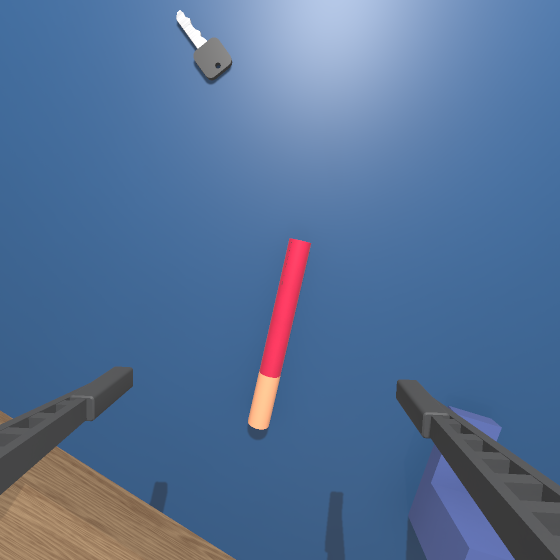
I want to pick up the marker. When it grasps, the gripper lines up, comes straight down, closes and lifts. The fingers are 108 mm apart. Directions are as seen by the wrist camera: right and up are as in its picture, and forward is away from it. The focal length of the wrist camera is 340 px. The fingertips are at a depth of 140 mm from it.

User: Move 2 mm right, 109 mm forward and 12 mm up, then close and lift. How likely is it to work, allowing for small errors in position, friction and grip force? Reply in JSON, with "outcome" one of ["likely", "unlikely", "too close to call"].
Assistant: {"outcome": "too close to call"}
